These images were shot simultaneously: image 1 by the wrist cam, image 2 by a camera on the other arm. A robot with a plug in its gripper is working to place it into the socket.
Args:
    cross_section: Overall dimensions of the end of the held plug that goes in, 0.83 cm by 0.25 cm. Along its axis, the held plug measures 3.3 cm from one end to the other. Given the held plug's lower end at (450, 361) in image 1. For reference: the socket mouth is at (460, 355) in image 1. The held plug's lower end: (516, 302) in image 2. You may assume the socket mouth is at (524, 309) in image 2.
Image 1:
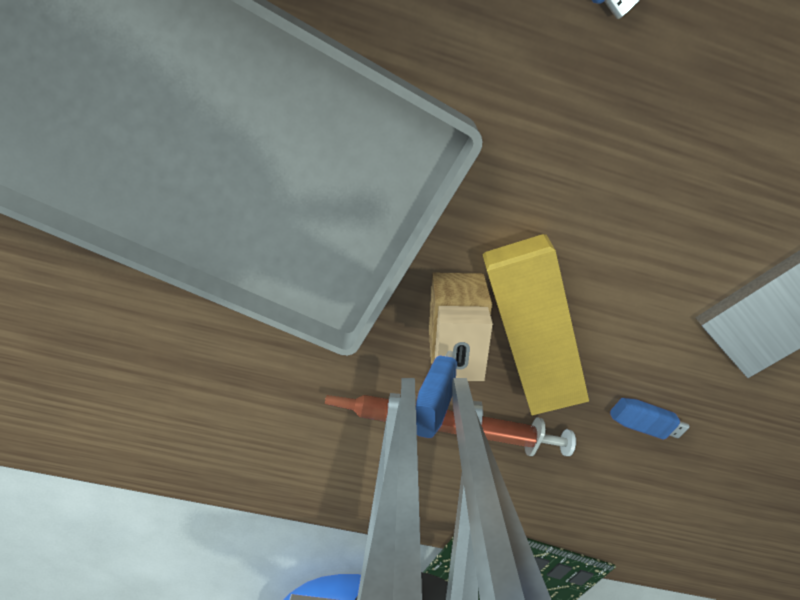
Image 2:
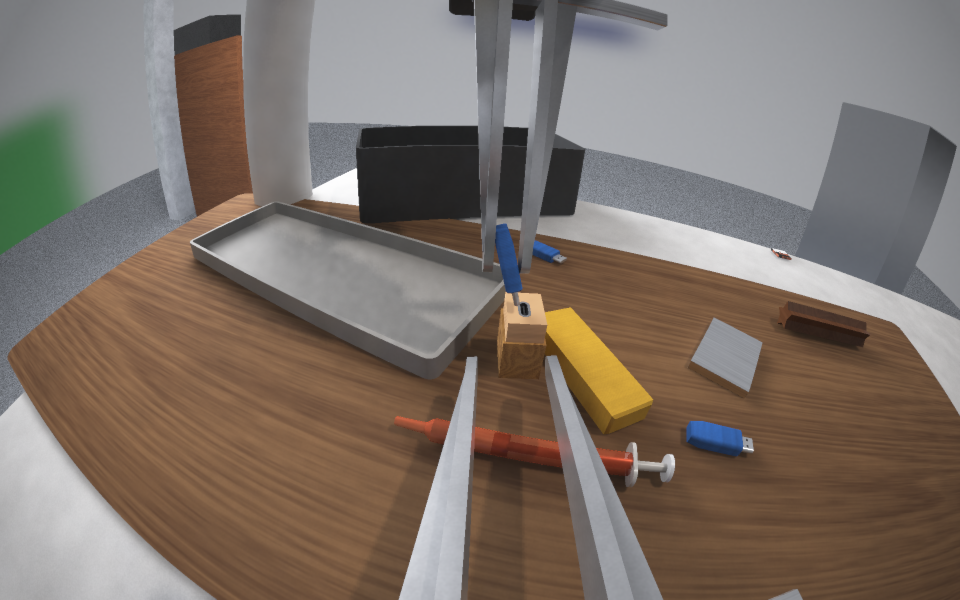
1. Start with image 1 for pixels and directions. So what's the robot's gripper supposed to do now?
Tilt the plug's rear end 15° right and 12° farther from the camera, pivoting on its tip. Turn it 2° clockwise, as seen from its rear end. Shift the plug 4 mm right and 1 mm farther from the camera. Then push it straight in.

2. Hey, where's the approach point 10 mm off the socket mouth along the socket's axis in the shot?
(463, 376)

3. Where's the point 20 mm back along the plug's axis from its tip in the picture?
(435, 395)

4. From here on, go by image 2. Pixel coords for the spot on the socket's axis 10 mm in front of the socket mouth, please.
(527, 289)

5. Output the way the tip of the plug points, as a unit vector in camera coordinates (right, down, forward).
[0.22, 0.88, 0.41]

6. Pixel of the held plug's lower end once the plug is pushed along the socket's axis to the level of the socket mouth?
(515, 308)

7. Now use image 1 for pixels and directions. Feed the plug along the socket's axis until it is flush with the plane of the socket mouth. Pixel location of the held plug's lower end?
(449, 355)

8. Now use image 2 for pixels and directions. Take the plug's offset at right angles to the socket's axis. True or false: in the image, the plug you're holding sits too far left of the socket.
True

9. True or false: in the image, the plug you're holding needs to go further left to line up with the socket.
False

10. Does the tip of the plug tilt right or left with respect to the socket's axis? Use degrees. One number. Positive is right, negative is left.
+18
